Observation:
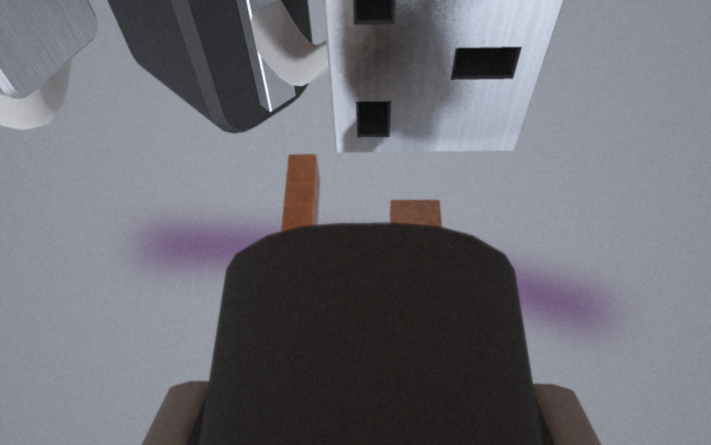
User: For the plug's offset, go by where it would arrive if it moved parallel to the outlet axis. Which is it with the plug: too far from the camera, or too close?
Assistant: Too far from the camera, 16.8 mm.
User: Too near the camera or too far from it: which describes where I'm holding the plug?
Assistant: Too far from it.
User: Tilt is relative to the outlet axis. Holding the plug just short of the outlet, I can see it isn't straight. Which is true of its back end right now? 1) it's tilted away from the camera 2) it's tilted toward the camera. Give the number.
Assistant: 1
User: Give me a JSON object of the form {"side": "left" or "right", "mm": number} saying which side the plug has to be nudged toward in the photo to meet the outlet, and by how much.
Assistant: {"side": "right", "mm": 12.1}
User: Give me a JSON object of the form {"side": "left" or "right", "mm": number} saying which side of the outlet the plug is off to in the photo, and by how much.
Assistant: {"side": "left", "mm": 12.1}
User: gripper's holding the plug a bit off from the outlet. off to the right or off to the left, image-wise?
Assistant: to the left
